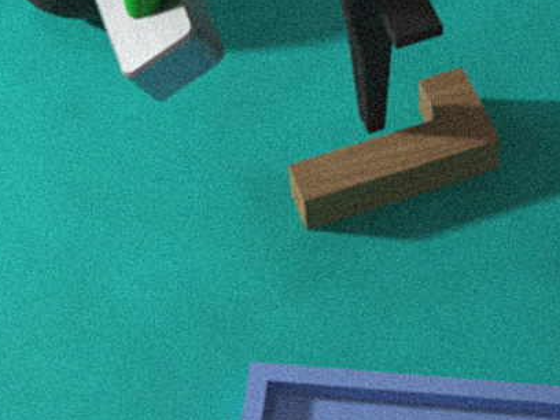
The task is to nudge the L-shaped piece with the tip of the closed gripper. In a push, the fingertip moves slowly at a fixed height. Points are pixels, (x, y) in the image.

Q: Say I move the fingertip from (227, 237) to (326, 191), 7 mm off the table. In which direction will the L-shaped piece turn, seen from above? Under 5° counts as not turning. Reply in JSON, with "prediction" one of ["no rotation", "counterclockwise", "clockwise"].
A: {"prediction": "no rotation"}
